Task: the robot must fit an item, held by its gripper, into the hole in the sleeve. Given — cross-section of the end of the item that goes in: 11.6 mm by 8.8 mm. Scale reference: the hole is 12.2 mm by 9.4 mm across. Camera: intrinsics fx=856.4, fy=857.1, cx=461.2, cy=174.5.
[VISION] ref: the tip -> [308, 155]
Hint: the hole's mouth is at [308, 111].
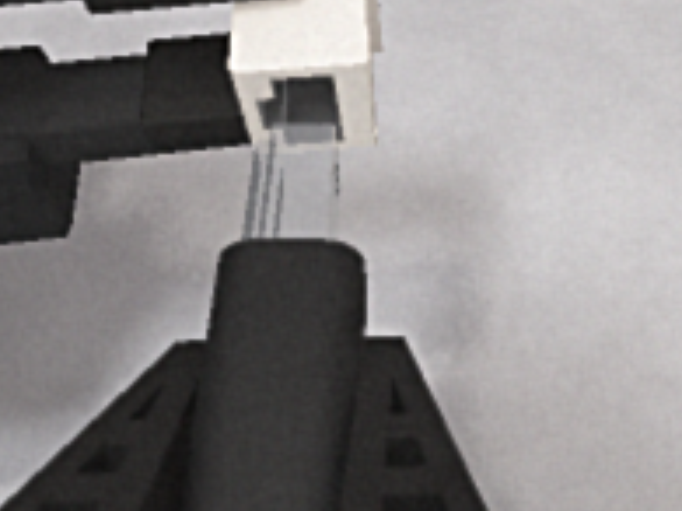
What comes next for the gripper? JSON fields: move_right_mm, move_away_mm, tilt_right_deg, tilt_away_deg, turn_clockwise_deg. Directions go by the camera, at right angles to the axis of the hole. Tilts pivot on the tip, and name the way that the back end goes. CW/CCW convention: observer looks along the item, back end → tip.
{"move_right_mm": 0.1, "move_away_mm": 1.6, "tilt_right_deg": 5, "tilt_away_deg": -1, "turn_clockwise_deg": -3}
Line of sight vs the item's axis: 54°
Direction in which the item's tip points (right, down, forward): [-0.03, -0.82, 0.58]
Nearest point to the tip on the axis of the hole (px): [309, 164]
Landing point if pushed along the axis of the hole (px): [307, 102]
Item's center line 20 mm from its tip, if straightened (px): [309, 316]
